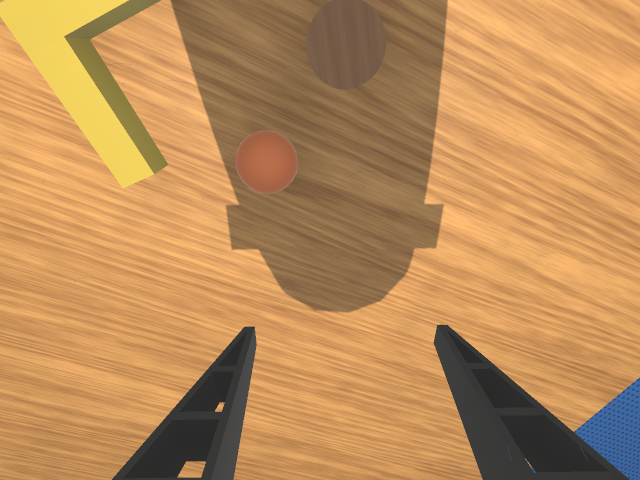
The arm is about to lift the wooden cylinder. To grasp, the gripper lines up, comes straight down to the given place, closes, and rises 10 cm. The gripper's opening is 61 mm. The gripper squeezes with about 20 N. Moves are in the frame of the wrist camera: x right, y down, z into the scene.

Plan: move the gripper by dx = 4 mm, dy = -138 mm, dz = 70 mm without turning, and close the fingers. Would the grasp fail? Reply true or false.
false

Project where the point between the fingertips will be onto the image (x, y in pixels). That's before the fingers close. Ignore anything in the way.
(342, 46)

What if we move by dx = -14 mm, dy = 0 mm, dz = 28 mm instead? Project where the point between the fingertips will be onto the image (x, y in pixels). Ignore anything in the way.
(307, 316)

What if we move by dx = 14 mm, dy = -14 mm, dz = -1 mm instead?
(386, 292)
